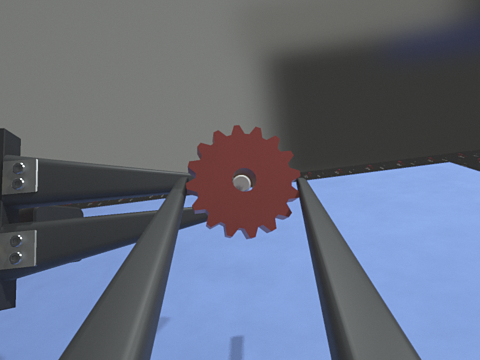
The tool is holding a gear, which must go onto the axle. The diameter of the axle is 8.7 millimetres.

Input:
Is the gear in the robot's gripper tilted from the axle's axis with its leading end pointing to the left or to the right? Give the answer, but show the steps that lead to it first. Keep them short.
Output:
Leading end at [241, 184]
10 mm back along its center line: [244, 179]
If it were straight, that would be at [241, 179]
The difference has a component of 2.9 px to the right
At about 2.44 px/mm, that's 2.9 / 2.44 = 1.2 mm
Its rear end leans asin(1.2 / 10) = 7° that way, so its leading end points to the left
Answer: left
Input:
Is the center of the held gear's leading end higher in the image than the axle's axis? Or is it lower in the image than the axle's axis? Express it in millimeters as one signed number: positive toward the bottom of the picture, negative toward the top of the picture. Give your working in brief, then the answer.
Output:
Leading end at [241, 184], axle at [241, 183]
Gap along the axis ≈ 9.5 mm
Pushed straight on, it lands at [241, 189]
Its miss has a component of 5.3 px toward the bottom of the picture
Scale that way ≈ 2.12 px/mm
Offset = 5.3 / 2.12 = 2.5 mm
Answer: +2.5
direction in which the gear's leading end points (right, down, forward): [-0.12, 0.22, 0.97]
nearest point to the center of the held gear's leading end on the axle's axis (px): [241, 179]
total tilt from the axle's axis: 7 deg
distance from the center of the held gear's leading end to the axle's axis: 2.5 mm
